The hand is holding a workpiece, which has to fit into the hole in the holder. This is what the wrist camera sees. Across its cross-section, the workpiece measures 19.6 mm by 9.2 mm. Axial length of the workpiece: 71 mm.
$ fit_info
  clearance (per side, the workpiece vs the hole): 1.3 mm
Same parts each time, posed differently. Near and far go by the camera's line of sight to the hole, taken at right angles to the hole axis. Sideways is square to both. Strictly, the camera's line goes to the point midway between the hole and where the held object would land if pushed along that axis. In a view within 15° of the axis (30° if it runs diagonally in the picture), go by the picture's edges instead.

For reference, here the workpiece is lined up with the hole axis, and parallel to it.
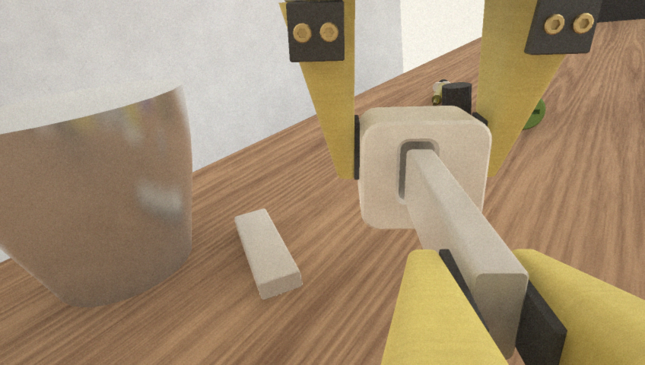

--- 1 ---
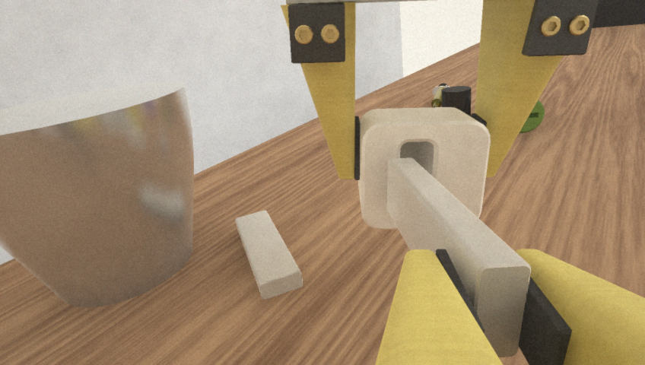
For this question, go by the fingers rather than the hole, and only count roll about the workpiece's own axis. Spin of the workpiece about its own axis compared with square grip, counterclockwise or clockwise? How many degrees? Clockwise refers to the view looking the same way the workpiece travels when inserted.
0°
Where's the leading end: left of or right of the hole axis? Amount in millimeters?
7 mm left
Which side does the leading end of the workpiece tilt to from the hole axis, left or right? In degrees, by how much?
6° left
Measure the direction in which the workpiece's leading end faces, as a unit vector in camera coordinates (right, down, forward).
[-0.05, -0.31, 0.95]
